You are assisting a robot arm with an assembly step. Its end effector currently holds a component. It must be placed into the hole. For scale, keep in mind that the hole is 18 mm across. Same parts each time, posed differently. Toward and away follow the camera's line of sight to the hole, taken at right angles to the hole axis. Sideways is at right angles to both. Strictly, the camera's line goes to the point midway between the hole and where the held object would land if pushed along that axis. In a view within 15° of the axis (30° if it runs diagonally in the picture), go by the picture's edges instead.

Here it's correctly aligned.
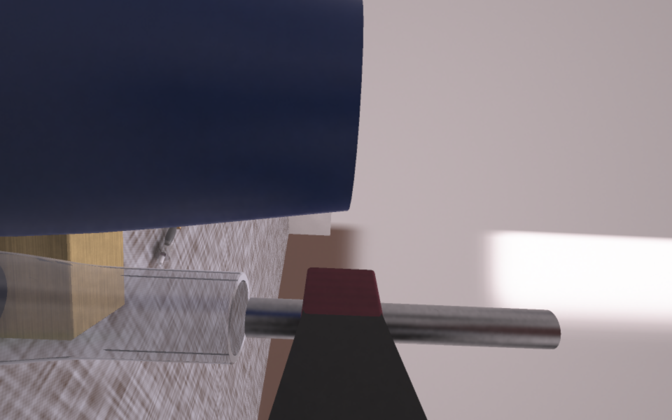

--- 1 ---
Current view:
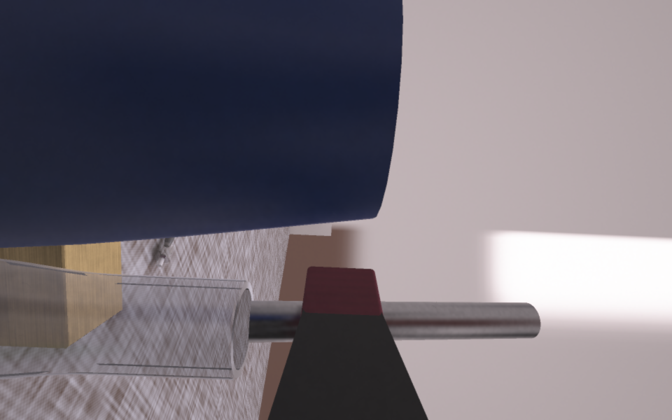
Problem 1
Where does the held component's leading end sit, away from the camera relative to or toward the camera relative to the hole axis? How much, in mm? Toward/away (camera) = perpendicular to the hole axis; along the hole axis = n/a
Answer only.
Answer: 2 mm away
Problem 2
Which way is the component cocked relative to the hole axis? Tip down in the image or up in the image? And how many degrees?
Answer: 3° down
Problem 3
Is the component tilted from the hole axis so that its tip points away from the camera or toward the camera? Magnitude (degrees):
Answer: 10° toward
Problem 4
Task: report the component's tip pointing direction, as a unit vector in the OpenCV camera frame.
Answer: [-0.98, -0.06, -0.19]

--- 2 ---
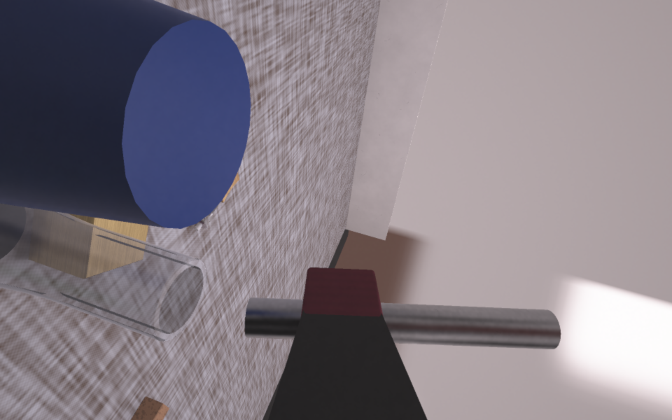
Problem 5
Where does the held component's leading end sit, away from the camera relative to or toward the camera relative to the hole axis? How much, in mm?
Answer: 2 mm toward
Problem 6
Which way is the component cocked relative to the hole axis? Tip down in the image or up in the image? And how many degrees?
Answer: 16° down
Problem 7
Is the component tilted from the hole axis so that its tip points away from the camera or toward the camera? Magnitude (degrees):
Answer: 6° toward
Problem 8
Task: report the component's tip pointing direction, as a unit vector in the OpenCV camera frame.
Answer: [-1.00, -0.05, -0.02]

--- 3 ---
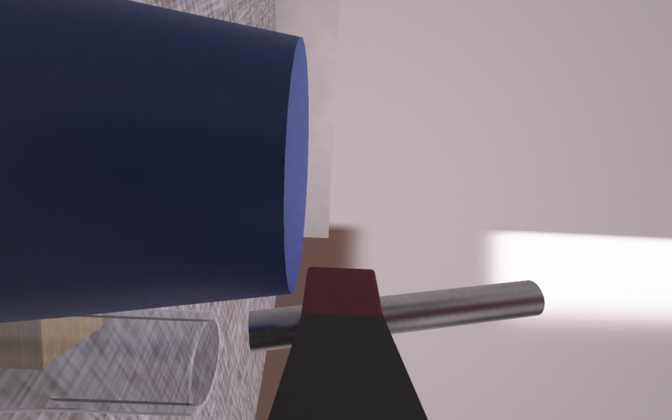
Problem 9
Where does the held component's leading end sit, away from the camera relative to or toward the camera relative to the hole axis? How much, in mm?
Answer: 2 mm away
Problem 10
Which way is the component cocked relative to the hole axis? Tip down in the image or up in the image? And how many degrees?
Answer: 9° down
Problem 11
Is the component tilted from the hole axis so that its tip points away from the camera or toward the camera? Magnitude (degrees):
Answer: 5° toward
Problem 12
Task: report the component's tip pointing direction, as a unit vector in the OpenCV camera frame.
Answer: [-0.98, 0.07, -0.16]

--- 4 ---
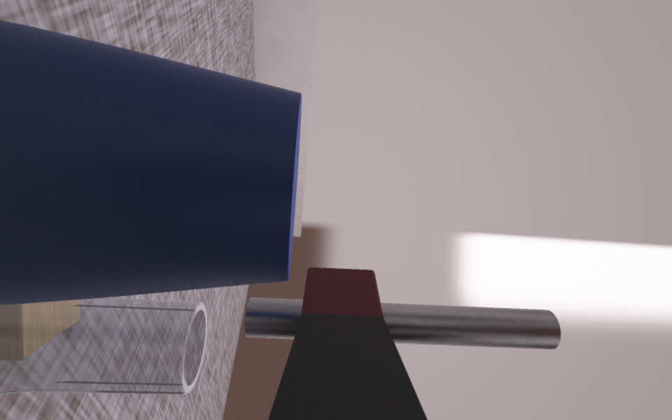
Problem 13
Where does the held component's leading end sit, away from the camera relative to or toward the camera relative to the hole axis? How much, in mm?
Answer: 6 mm toward
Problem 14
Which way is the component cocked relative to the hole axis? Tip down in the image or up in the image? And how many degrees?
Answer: 0°
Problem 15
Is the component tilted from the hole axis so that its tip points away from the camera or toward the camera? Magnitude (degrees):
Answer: 5° away
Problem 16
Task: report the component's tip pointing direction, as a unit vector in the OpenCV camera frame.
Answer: [-1.00, -0.05, -0.02]

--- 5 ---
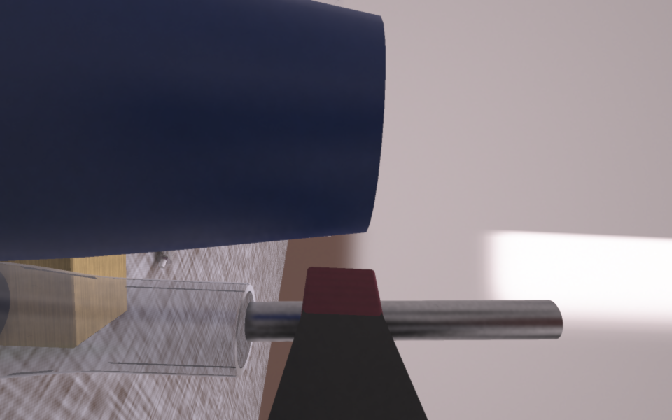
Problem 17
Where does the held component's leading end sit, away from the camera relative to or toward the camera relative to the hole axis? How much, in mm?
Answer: 1 mm away
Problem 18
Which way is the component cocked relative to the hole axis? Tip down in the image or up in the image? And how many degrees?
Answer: 3° down
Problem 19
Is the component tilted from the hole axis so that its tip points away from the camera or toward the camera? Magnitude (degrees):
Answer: 2° away
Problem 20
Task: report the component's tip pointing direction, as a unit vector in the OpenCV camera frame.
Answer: [-1.00, 0.01, 0.00]

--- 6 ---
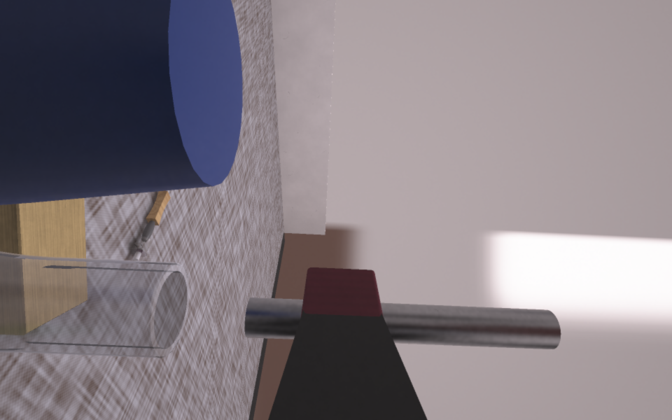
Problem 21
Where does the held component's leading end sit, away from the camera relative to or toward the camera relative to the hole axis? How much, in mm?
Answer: 3 mm away
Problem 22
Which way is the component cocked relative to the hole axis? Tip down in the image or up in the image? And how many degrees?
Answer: 0°
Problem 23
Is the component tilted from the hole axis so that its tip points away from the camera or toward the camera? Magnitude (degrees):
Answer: 0°
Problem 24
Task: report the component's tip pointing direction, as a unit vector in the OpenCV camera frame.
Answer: [-1.00, -0.05, -0.02]

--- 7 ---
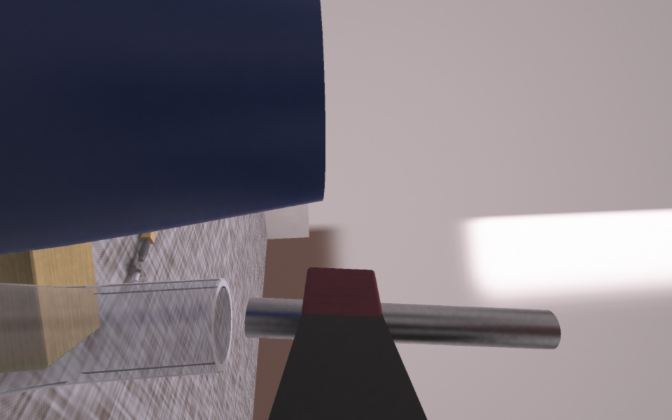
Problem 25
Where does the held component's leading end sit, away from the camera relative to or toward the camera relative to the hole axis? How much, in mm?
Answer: 1 mm away
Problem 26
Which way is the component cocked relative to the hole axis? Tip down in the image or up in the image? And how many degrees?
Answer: 6° up
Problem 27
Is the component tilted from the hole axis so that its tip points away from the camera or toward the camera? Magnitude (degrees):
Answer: 2° away
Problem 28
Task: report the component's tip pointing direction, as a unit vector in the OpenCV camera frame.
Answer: [-1.00, -0.05, -0.02]
